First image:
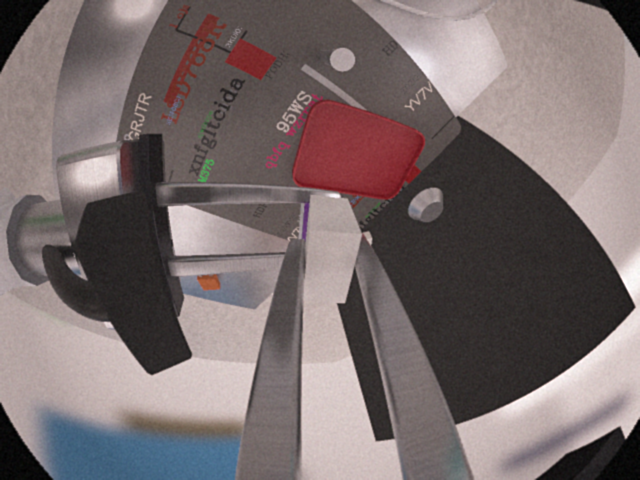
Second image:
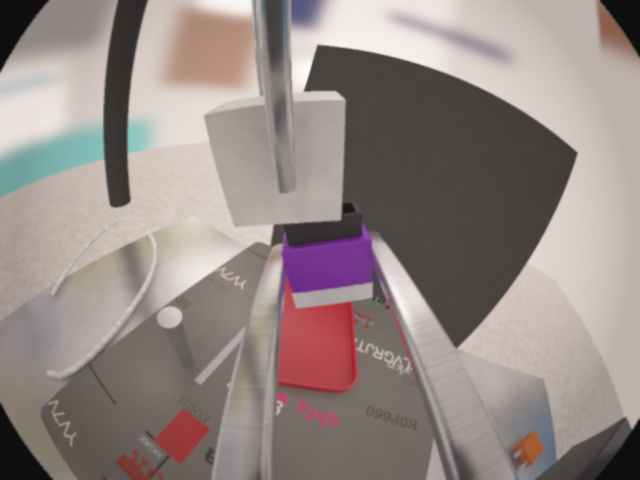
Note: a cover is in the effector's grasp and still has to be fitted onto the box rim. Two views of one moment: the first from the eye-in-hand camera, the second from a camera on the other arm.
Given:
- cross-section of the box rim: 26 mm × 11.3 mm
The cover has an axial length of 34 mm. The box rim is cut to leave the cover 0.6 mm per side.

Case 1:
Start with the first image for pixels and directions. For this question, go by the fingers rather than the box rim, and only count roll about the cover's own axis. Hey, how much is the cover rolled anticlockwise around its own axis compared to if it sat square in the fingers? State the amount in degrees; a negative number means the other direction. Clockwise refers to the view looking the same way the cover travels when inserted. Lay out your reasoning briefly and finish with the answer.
Across its leading end, its midline runs from (307, 225) to (342, 228)
Square in the fingers, that would run from (307, 229) to (342, 225)
So it's rolled about 13° clockwise
=> -13
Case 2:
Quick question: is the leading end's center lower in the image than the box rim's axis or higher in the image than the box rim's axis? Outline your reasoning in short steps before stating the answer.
Leading end at (324, 227), box rim at (330, 241)
Gap along the axis ≈ 5.6 mm
Pushed straight on, it lands at (321, 223)
Its miss has a component of 19.4 px toward the top of the picture
Scale that way ≈ 1.78 px/mm
Offset = 19.4 / 1.78 = 10.9 mm
=> Higher
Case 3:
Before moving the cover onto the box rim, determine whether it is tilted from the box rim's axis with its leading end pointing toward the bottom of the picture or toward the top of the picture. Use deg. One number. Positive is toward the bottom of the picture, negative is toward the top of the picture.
-4
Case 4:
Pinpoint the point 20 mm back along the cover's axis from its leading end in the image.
(327, 250)
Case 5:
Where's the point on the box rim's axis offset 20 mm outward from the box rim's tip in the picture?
(344, 260)
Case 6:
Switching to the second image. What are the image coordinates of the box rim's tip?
(321, 211)
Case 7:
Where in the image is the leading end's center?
(287, 207)
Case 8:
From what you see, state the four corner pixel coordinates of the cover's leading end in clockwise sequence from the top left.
(245, 196), (334, 190), (340, 220), (234, 227)
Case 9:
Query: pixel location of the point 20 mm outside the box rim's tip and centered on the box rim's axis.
(313, 154)
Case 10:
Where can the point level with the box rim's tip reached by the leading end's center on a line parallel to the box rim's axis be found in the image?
(291, 222)
